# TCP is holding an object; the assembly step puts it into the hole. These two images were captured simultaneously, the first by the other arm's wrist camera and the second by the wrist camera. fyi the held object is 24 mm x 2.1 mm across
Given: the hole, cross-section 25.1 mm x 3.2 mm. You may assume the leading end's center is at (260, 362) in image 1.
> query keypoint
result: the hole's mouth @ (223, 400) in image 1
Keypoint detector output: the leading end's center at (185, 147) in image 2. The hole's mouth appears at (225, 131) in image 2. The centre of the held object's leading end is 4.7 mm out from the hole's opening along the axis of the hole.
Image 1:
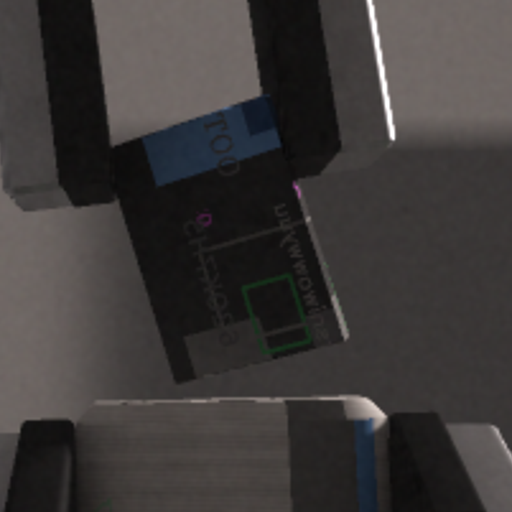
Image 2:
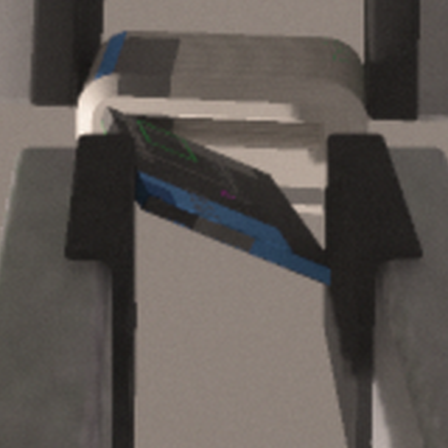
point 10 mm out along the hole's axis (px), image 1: (221, 320)
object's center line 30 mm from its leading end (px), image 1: (189, 136)
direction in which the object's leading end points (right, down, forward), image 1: [0.30, 0.95, -0.11]
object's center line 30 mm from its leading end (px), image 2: (237, 234)
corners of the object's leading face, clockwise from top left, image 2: (106, 105), (269, 173), (262, 187), (99, 119)
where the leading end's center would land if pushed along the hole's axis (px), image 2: (188, 132)
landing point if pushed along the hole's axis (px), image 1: (262, 399)
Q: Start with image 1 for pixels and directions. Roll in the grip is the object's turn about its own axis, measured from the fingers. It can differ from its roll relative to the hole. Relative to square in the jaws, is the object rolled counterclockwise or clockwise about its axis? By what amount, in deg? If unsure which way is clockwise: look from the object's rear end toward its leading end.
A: clockwise, 26°
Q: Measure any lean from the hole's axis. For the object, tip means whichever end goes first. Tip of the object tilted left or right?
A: Right
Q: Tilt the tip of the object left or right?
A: Left
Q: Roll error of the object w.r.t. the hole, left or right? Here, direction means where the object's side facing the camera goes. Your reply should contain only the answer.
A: left
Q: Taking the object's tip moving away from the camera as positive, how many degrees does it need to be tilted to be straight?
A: -7°
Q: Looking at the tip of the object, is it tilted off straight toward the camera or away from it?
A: Away
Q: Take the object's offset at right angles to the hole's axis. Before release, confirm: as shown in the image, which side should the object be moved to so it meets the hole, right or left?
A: Left
